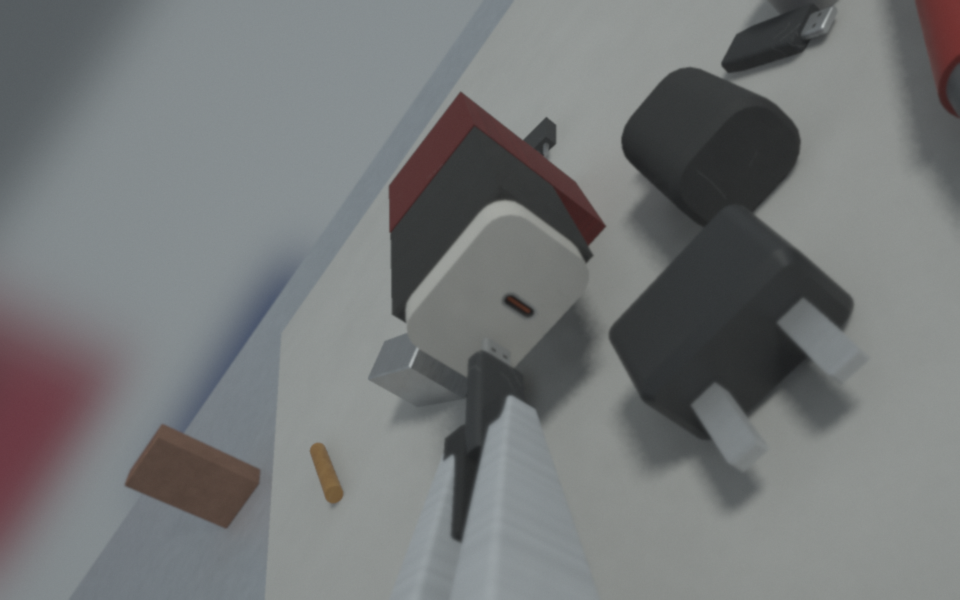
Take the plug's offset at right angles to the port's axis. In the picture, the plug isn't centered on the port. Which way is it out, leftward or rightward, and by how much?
Leftward, 8.1 mm
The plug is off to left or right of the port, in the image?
Left
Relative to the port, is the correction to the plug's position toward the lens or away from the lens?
Toward the lens
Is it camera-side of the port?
No.
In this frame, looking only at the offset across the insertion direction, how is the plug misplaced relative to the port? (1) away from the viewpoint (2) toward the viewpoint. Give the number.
1
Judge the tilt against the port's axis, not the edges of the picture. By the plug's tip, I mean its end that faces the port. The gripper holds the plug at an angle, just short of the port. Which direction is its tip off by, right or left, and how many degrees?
Right, 10 degrees
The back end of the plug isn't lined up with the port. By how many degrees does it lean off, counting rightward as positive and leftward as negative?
-10°
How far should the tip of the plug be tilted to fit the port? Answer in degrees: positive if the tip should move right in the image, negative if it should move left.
-10°
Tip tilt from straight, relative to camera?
9° toward the camera.
